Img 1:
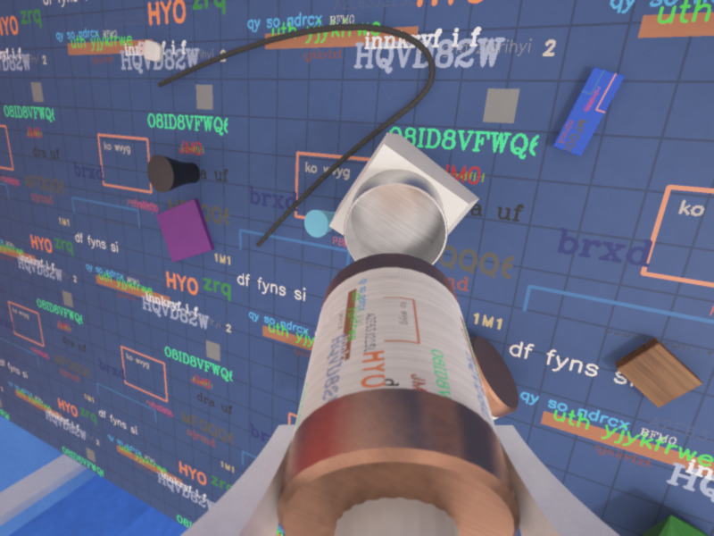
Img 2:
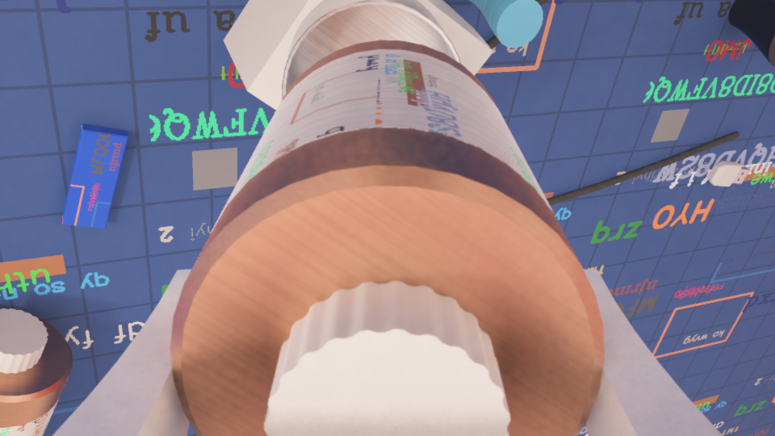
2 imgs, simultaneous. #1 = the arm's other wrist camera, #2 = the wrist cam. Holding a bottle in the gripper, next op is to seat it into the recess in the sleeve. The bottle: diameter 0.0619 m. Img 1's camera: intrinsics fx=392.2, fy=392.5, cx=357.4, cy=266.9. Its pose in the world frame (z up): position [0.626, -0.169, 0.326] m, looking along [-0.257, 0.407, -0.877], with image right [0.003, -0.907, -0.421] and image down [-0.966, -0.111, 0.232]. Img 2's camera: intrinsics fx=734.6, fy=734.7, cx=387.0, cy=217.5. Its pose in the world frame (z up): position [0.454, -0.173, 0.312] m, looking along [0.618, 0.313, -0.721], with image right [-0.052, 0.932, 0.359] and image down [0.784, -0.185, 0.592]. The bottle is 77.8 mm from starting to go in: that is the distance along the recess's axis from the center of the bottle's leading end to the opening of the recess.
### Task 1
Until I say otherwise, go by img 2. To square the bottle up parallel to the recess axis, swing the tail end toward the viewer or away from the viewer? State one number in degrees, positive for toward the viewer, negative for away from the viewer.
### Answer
-3

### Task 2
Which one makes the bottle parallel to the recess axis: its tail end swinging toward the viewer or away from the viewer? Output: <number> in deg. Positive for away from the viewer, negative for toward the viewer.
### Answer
3

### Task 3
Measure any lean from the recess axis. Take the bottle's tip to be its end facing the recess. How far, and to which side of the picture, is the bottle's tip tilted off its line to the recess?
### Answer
3° to the right

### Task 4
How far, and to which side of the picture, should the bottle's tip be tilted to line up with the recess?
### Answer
3° to the left

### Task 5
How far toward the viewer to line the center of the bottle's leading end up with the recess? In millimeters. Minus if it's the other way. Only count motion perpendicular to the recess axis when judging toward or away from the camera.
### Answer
-5.0

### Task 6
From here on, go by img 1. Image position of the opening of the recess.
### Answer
[394, 234]

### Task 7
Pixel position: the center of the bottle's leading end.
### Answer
[389, 309]

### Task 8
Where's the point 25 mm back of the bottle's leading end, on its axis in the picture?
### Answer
[390, 345]

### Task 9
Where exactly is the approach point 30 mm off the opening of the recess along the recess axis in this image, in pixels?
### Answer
[393, 255]

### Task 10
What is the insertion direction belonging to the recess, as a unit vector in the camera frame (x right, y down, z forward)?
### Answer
[0.12, -0.47, 0.88]

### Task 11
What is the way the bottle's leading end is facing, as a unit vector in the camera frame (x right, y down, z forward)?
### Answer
[0.05, -0.50, 0.87]

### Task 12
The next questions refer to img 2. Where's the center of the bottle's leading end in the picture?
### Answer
[387, 159]

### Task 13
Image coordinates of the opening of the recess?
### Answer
[374, 94]

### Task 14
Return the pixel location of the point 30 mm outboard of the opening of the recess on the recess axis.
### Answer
[378, 120]

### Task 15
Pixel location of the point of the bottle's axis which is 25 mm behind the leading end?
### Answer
[387, 194]

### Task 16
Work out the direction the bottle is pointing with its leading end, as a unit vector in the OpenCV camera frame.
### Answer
[0.00, -0.40, 0.92]

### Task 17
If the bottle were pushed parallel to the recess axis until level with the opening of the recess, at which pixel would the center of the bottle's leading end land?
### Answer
[373, 81]

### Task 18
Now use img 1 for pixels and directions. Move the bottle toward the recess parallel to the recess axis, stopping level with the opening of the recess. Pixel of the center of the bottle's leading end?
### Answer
[395, 241]
